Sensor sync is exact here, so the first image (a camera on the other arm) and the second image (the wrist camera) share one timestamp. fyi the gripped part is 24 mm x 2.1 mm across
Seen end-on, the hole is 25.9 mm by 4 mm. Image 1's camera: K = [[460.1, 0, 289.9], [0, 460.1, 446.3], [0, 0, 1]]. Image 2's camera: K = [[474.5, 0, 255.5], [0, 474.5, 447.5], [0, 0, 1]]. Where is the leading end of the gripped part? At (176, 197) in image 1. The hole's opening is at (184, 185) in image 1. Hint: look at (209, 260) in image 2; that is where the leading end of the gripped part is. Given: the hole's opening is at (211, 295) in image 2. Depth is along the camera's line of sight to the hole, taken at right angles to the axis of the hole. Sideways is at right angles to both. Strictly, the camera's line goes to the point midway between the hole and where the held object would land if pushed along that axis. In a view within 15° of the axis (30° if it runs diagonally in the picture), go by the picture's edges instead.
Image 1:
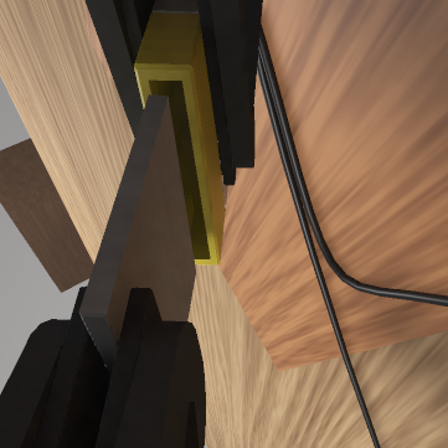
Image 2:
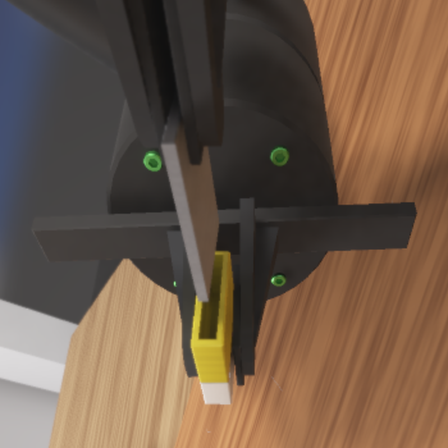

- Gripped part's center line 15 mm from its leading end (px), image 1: (158, 279)
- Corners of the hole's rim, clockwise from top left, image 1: (148, 80), (182, 80), (210, 259), (186, 258)
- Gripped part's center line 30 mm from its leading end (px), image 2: (181, 111)
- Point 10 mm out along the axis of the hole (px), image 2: (205, 259)
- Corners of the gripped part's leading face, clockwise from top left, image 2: (210, 223), (219, 223), (208, 302), (198, 302)
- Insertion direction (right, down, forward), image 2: [0.04, 0.45, 0.89]
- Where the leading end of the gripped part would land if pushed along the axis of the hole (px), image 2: (213, 285)
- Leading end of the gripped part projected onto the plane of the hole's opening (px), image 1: (182, 165)
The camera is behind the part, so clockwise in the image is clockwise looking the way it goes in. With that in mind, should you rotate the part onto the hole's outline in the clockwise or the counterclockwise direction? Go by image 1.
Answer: Rotate it in the counterclockwise direction.
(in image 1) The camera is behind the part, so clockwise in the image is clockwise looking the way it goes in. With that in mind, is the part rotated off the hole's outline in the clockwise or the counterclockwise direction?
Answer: It's rotated off in the clockwise direction.
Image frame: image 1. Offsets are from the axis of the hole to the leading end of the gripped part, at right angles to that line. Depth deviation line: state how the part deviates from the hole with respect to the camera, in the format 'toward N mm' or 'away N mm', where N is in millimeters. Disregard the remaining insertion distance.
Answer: toward 2.8 mm
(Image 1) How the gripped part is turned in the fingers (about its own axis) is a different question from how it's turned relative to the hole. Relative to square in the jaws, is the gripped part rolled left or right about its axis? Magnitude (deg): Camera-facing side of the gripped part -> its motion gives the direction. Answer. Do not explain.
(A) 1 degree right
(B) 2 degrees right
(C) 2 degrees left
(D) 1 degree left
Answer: B
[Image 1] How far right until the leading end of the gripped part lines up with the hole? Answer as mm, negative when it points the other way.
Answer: 0.7
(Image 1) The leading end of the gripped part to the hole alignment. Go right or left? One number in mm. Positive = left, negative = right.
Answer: -0.7
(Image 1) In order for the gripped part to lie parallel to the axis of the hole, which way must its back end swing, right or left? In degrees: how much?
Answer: Right, 1 degree
